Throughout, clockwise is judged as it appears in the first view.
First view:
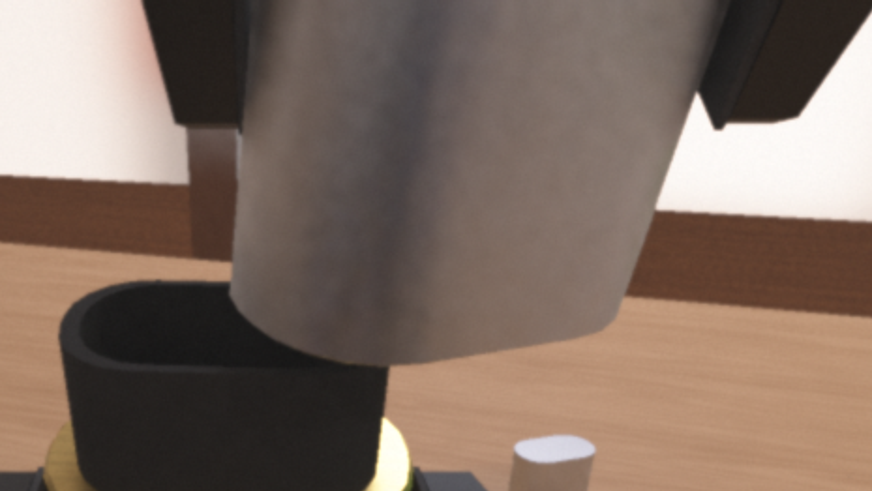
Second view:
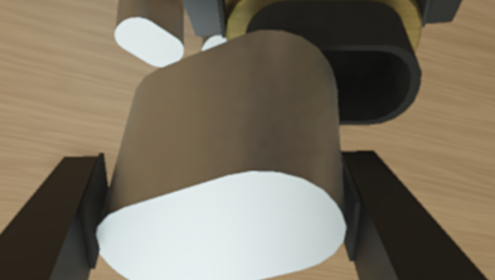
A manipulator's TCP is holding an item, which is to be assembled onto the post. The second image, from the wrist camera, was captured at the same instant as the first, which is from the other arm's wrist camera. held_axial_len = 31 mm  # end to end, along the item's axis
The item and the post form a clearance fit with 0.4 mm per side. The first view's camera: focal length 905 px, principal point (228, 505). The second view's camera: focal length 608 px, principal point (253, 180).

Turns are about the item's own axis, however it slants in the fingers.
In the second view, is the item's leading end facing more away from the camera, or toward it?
away
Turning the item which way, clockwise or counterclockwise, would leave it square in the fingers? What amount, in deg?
clockwise, 28°
